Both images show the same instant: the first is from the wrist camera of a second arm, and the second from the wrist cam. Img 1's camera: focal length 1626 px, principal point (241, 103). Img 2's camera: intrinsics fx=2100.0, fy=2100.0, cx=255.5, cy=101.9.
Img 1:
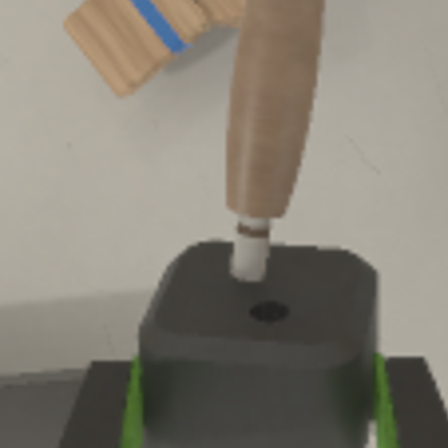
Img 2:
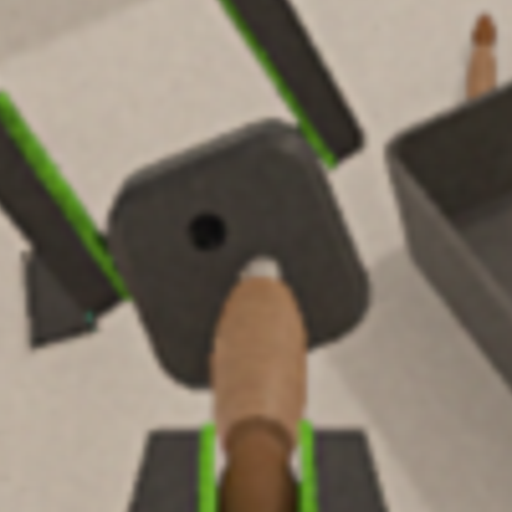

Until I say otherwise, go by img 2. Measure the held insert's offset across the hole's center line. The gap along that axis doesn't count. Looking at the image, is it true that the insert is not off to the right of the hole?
No
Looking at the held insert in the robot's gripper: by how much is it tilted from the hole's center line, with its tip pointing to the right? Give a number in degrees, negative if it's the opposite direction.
1
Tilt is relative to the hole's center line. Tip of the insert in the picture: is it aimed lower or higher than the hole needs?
higher
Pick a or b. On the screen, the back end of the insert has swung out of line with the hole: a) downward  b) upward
a
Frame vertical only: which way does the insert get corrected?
Toward the top
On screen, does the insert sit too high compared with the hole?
No
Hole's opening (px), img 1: (270, 311)
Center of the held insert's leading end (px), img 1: (247, 275)
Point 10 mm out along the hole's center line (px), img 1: (267, 230)
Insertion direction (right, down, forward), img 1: [0.03, 0.91, 0.41]
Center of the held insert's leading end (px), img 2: (261, 274)
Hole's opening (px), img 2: (207, 232)
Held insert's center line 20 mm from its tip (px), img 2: (260, 359)
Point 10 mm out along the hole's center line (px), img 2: (206, 246)
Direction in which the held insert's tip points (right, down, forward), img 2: [0.01, -0.34, 0.94]
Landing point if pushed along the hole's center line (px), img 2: (261, 273)
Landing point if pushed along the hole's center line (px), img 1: (247, 279)
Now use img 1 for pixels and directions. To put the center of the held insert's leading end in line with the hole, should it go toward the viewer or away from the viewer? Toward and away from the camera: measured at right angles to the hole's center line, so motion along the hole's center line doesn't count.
Toward
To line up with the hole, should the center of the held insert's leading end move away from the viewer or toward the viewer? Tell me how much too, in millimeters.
Toward, 7 mm
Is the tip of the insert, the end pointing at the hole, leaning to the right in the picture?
No
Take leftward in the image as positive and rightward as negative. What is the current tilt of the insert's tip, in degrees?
9°
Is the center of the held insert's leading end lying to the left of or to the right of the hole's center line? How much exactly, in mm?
Left, 2 mm
